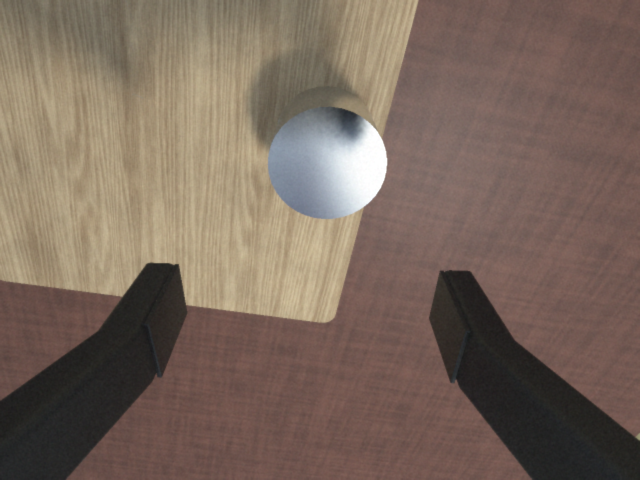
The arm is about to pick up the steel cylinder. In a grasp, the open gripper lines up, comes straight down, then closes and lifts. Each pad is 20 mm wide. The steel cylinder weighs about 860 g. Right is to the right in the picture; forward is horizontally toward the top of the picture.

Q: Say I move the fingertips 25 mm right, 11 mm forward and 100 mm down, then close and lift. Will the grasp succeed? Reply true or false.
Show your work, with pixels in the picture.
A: Open fingertips: (282, 149) and (438, 154)
Their height above the table: 26 mm
Way in: a finger hits the steel cylinder at (279, 181).
Answer: false

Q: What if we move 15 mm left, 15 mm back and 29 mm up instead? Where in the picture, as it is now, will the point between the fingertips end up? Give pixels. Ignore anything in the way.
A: (256, 401)

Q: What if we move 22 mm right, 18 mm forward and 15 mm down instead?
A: (376, 220)
